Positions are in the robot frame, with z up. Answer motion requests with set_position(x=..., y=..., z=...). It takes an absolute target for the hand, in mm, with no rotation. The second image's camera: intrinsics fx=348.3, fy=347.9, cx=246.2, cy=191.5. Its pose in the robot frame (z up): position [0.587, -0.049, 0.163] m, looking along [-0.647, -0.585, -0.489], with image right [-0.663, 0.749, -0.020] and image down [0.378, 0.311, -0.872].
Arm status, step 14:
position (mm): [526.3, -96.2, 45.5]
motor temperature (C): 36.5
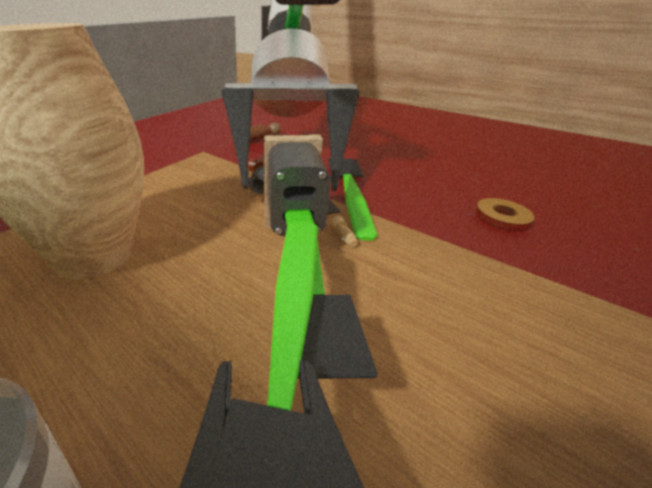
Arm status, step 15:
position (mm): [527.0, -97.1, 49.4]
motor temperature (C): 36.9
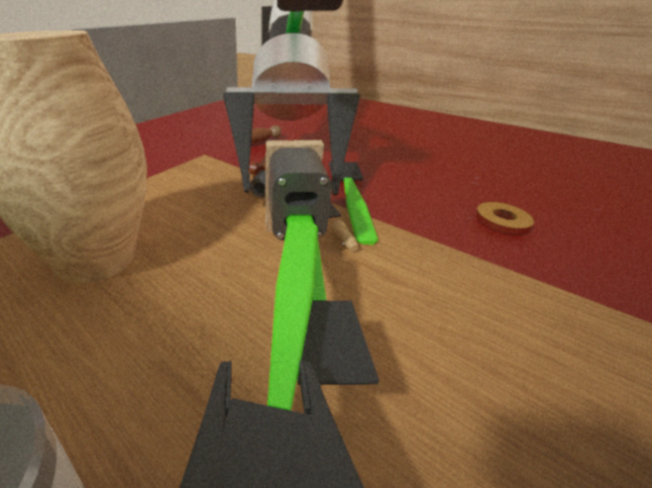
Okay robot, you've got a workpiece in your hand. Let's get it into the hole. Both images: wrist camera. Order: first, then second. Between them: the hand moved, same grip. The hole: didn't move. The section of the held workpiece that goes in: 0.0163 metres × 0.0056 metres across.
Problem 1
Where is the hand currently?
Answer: [527.0, -97.1, 49.4]
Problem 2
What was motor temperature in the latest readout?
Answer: 36.9 C
